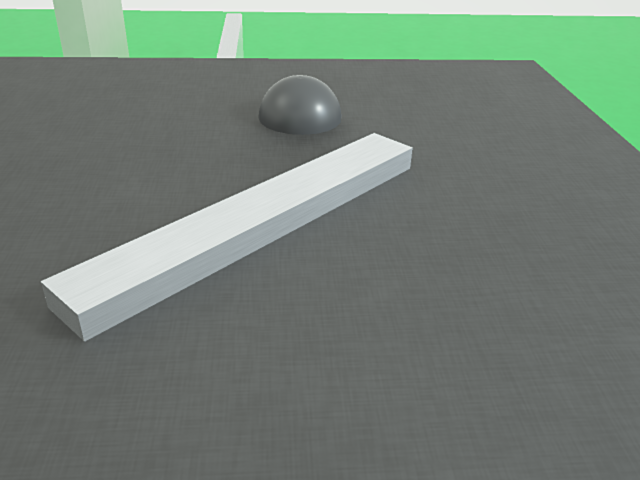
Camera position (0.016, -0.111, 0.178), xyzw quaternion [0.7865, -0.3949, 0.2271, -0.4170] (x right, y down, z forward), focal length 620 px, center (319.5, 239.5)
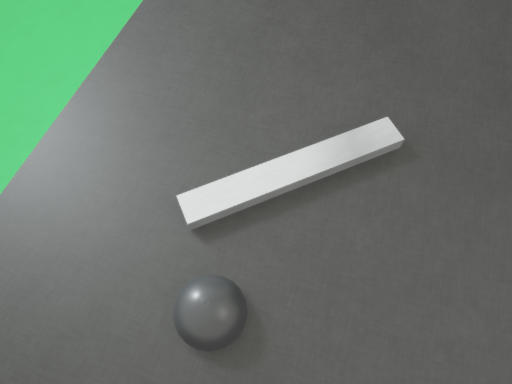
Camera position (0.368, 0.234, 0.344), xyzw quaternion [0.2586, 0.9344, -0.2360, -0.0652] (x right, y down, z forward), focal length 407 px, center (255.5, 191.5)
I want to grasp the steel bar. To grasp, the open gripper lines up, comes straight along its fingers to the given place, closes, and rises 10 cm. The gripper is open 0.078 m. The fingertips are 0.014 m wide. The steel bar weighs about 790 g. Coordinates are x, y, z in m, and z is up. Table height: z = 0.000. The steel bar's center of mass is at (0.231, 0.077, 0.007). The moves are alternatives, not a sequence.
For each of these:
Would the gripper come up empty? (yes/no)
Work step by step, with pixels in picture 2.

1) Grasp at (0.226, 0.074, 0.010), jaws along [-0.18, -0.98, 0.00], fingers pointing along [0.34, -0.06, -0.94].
Open fingertips: (282, 133) and (313, 197)
Their height above the table: 0.010 m
Way in: clear.
The fingers overlap it by 0.007 m from their tips.
Width at the pads: 0.031 m
Once gripped, the pads press on it head-on.
Weight: about 790 g
Center of mass: (294, 170)
The pads can hold that.
Answer: no

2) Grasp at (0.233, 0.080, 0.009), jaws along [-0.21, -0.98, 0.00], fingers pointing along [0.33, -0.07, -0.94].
Open fingertips: (280, 141) and (309, 207)
Their height above the table: 0.009 m
Way in: clear.
The fingers overlap it by 0.009 m from their tips.
Width at the pads: 0.031 m
Once gripped, the pads press on it about 5° from head-on.
Weight: about 790 g
Center of mass: (294, 170)
The pads can hold that.
Answer: no

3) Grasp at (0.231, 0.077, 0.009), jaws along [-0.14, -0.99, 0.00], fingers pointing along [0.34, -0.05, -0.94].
Open fingertips: (277, 139) and (312, 203)
Their height above the table: 0.009 m
Way in: clear.
The fingers overlap it by 0.009 m from their tips.
Width at the pads: 0.030 m
Once gripped, the pads press on it head-on.
Weight: about 790 g
Center of mass: (294, 170)
The pads can hold that.
Answer: no

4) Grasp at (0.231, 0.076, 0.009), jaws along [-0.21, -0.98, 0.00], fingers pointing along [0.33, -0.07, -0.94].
Open fingertips: (280, 138) and (309, 203)
Their height above the table: 0.009 m
Way in: clear.
The fingers overlap it by 0.009 m from their tips.
Width at the pads: 0.032 m
Once gripped, the pads press on it about 5° from head-on.
Weight: about 790 g
Center of mass: (294, 170)
The pads can hold that.
Answer: no

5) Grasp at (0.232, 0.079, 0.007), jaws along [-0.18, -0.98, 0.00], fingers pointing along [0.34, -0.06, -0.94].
Open fingertips: (279, 141) and (311, 206)
Their height above the table: 0.007 m
Way in: clear.
The fingers overlap it by 0.011 m from their tips.
Width at the pads: 0.031 m
Once gripped, the pads press on it head-on.
Weight: about 790 g
Center of mass: (294, 170)
The pads can hold that.
Answer: no
